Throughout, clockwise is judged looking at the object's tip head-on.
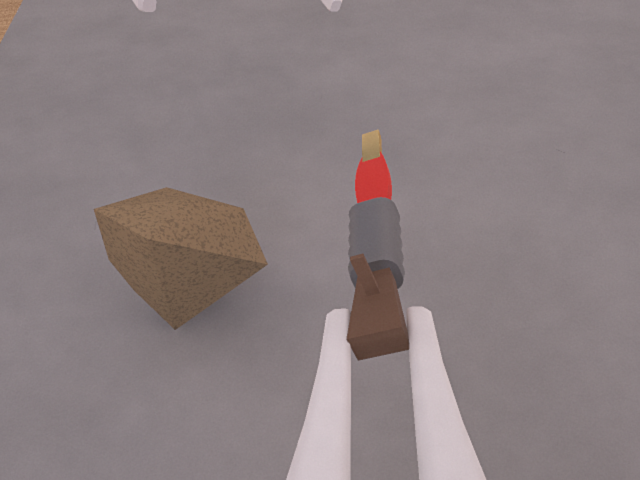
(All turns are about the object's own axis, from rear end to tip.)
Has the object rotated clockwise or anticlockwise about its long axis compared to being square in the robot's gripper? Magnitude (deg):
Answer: clockwise, 17 degrees
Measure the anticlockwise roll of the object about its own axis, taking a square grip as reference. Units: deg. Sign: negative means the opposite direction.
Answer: -17
